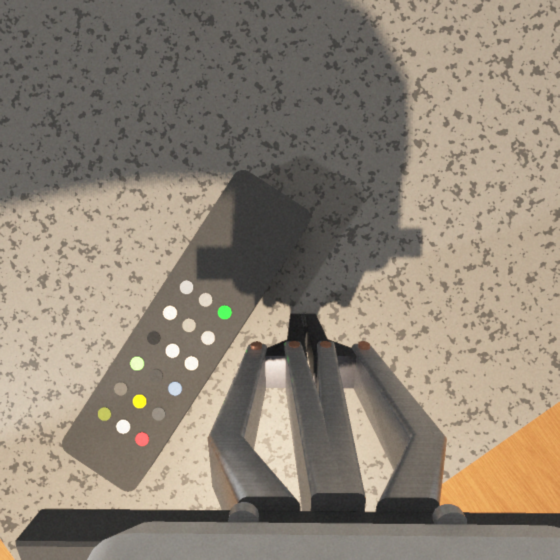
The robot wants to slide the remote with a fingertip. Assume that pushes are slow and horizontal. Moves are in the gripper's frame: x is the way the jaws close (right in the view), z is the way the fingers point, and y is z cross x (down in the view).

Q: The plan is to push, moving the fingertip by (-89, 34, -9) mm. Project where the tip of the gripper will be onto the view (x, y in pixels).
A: (143, 389)

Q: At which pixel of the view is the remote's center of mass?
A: (191, 328)

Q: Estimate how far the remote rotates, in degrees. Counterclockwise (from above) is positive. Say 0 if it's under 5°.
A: -17

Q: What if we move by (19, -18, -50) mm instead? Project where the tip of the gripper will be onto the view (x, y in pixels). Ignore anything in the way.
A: (367, 336)

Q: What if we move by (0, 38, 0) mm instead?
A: (301, 385)

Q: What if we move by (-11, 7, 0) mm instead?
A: (283, 337)

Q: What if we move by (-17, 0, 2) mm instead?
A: (272, 323)
